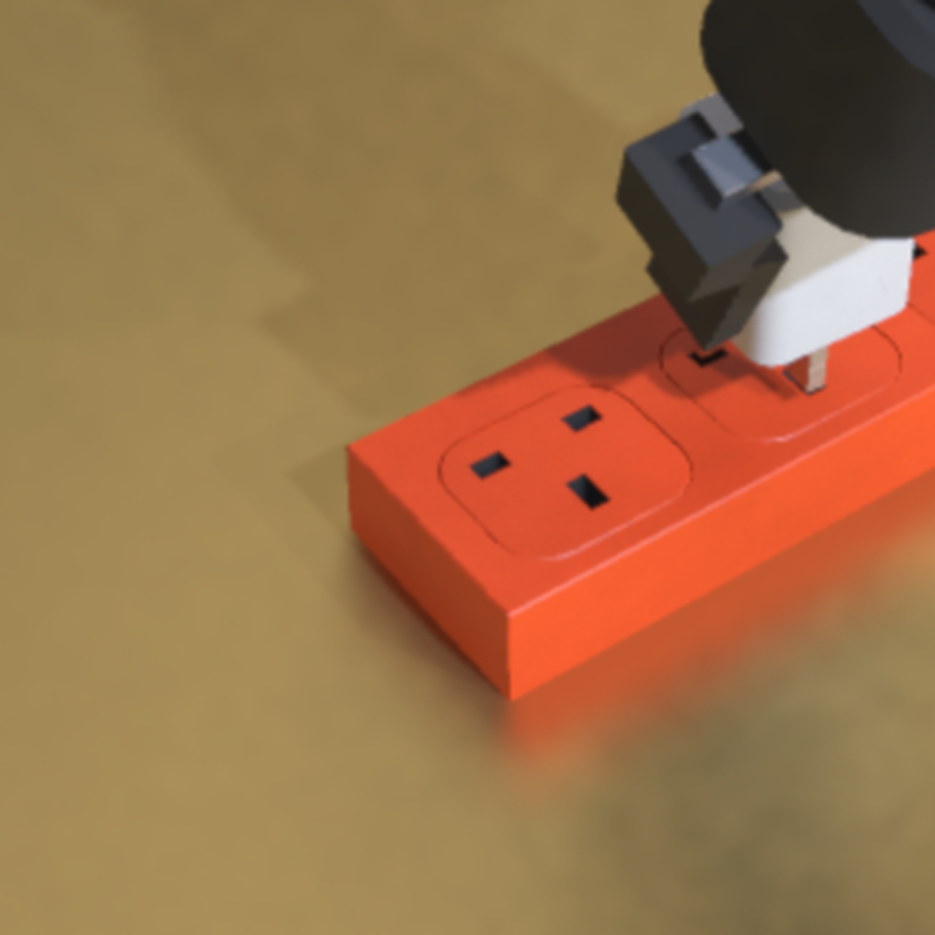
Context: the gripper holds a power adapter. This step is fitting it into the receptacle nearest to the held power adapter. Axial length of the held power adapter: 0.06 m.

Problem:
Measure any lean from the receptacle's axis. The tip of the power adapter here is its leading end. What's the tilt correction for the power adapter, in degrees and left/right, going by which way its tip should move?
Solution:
1.8° right
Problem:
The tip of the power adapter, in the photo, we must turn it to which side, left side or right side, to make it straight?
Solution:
right
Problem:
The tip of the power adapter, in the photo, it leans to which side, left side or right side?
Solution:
left
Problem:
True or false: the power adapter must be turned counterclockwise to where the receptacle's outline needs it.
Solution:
True
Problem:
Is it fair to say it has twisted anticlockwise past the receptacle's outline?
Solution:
No
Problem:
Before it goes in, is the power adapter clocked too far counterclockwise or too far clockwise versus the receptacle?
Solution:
clockwise
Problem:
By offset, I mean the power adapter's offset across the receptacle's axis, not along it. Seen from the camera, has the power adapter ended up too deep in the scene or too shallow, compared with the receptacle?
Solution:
Too shallow
